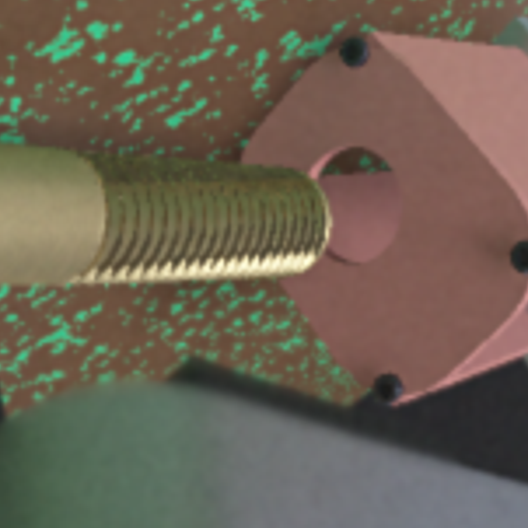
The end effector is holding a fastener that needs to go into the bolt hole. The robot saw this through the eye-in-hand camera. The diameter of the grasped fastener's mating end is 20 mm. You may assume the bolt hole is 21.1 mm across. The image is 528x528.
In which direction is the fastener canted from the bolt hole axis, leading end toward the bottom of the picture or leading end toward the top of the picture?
down
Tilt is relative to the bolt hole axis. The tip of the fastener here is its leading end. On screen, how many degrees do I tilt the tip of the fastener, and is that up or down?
4°, up
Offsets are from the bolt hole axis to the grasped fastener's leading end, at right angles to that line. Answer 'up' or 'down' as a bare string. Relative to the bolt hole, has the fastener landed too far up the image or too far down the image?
down
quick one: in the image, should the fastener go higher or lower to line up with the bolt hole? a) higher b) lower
a
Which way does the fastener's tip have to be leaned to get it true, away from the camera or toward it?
Toward
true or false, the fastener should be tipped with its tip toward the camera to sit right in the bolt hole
true
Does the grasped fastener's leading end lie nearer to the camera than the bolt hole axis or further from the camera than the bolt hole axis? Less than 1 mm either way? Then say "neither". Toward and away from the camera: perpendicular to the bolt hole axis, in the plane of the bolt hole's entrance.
further
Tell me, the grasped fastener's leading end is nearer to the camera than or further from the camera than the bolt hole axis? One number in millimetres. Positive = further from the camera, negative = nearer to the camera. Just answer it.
+9
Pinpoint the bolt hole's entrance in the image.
(350, 205)
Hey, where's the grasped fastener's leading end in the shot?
(286, 222)
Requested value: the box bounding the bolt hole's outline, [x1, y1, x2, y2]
[301, 146, 401, 263]
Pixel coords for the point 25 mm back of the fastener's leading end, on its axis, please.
(204, 221)
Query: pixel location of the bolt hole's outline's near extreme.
(401, 199)
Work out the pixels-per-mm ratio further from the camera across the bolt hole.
4.8
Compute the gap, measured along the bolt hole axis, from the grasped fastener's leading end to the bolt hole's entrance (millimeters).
8
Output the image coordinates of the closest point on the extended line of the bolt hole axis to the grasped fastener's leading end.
(327, 207)
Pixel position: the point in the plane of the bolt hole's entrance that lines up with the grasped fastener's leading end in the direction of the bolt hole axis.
(310, 220)
